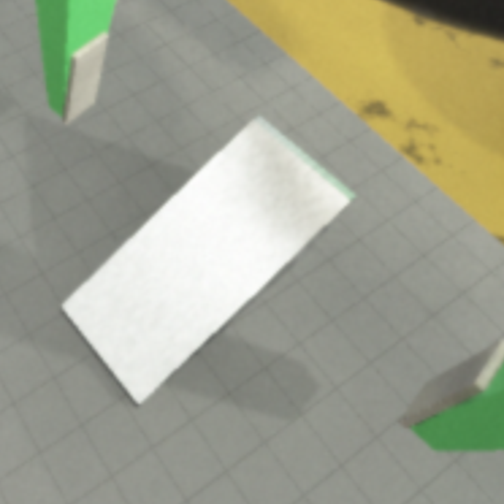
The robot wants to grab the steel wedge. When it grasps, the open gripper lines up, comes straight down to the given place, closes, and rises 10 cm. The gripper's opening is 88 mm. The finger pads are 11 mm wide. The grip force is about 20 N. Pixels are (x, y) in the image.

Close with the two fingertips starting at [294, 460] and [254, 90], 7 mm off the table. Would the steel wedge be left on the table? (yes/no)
yes
